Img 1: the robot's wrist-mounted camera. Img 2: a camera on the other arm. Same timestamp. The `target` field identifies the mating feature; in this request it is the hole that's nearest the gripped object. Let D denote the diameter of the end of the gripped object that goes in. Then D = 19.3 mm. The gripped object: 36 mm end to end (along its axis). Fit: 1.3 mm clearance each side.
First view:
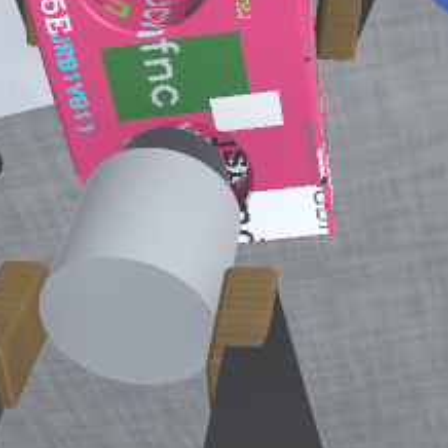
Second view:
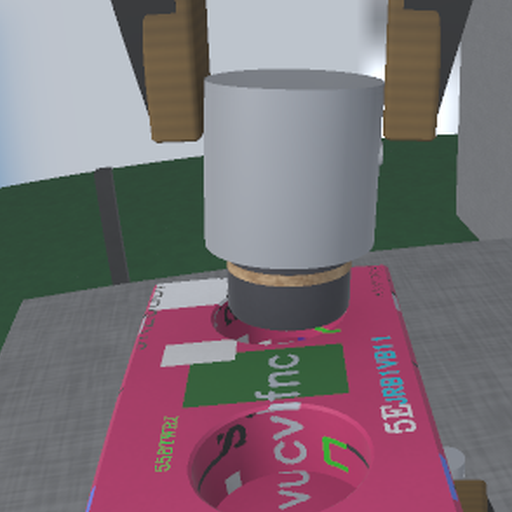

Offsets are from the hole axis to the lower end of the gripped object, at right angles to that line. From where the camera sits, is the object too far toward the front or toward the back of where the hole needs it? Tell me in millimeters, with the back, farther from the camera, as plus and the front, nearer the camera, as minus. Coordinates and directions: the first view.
-2 mm

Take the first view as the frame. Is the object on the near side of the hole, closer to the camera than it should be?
Yes

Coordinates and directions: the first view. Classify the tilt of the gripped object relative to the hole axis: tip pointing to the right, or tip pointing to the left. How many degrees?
Right, 4°

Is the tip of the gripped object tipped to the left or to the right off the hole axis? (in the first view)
Right

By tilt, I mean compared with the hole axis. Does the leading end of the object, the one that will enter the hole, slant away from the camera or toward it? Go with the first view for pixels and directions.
toward

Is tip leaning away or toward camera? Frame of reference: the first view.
toward
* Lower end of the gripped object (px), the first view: [173, 171]
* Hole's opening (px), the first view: [188, 178]
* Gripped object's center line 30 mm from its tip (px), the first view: [135, 297]
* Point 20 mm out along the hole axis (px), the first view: [175, 251]
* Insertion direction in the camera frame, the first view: [-0.02, -0.56, 0.83]
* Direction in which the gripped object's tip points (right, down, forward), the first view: [0.06, -0.60, 0.80]
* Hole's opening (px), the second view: [279, 310]
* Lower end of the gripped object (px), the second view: [288, 305]
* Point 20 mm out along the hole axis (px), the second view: [269, 192]
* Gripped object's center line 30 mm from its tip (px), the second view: [293, 116]
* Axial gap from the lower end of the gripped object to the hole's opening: 2 mm
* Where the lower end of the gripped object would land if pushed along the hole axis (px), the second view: [289, 317]
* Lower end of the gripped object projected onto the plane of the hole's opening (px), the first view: [175, 165]

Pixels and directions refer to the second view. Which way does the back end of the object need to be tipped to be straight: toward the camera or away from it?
The back end needs to be tipped toward the camera.

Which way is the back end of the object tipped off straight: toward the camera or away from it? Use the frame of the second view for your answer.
The back end is tipped away from the camera.

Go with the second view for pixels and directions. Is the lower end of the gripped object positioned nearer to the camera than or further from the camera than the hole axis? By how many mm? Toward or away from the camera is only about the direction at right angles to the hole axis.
Nearer, 3 mm

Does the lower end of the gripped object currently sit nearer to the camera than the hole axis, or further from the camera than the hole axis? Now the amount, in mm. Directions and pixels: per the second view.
Nearer, 3 mm
